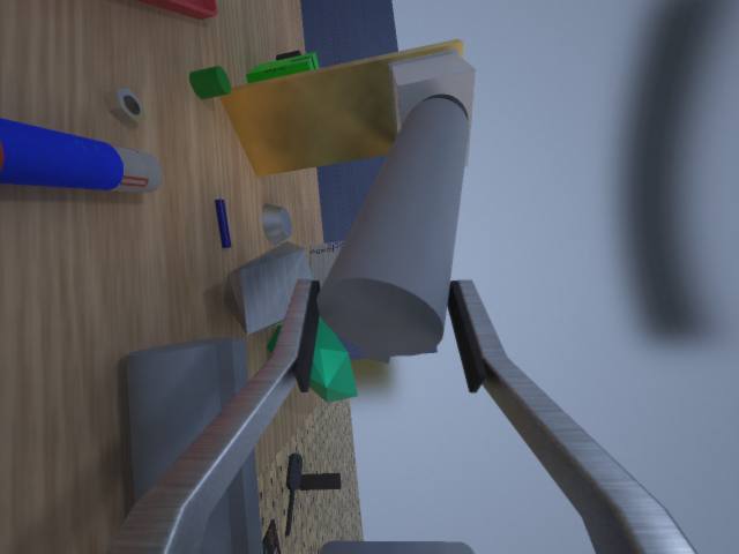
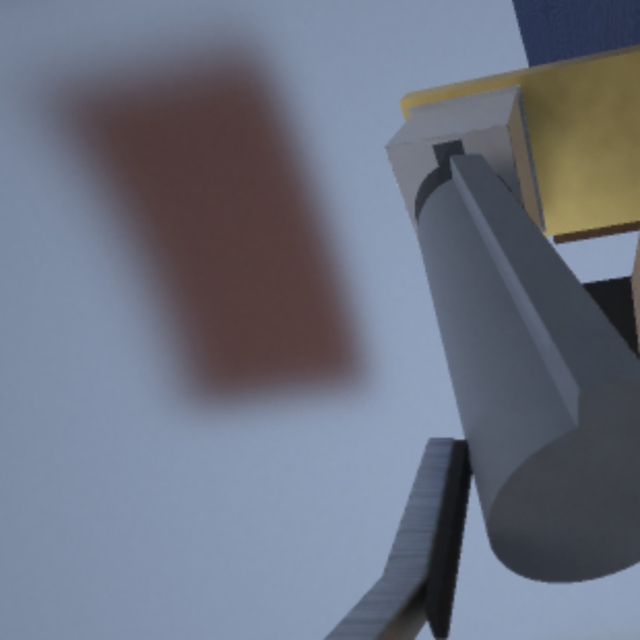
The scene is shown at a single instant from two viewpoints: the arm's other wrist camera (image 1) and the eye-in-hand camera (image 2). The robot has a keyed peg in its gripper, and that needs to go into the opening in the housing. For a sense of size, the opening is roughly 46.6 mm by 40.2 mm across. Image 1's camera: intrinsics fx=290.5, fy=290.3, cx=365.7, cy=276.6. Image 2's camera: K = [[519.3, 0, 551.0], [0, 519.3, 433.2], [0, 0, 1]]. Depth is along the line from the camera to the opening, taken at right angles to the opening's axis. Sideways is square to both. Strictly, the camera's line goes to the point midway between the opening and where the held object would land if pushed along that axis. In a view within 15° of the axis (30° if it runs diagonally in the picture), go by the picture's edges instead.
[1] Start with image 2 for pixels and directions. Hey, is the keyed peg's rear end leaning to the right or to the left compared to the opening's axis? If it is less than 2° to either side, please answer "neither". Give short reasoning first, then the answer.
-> Leading end at (473, 234)
50 mm back along its center line: (500, 291)
If it were straight, that would be at (453, 302)
The difference has a component of 40.7 px to the right
At about 3.45 px/mm, that's 40.7 / 3.45 = 11.8 mm
Its rear end leans asin(11.8 / 50) = 14° that way, so its leading end points to the left
Answer: Right
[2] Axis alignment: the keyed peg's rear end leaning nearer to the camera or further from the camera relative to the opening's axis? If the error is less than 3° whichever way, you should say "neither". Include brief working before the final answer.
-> Leading end at (473, 234)
50 mm back along its center line: (500, 291)
If it were straight, that would be at (453, 302)
The difference has a component of 22.9 px nearer to the camera
At about 3.0 px/mm, that's 22.9 / 3.0 = 7.6 mm
Its rear end leans asin(7.6 / 50) = 9° that way, so its leading end points further from the camera
Answer: Nearer
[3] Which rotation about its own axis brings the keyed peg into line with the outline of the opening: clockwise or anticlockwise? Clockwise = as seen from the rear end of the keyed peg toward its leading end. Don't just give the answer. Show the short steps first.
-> Across its leading end, its midline runs from (418, 239) to (525, 228)
Matched to the opening, that would run from (421, 249) to (524, 219)
So it's rolled about 10° clockwise
Answer: Anticlockwise
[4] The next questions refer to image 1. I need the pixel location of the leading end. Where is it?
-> (434, 134)
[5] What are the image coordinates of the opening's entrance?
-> (436, 129)
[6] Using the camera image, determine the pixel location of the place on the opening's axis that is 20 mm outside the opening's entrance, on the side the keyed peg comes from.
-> (441, 142)
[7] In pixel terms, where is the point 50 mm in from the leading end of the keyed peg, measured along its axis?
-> (421, 176)
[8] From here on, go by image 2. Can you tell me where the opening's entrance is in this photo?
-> (467, 218)
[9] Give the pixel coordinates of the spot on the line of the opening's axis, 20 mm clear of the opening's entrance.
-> (460, 239)
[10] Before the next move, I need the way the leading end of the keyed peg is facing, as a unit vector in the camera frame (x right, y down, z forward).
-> [-0.27, -0.62, 0.74]
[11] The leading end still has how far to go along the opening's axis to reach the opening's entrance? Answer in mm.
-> 11.9 mm
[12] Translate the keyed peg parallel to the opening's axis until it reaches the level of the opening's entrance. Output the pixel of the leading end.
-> (477, 221)
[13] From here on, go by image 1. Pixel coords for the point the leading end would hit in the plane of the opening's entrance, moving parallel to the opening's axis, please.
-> (431, 127)
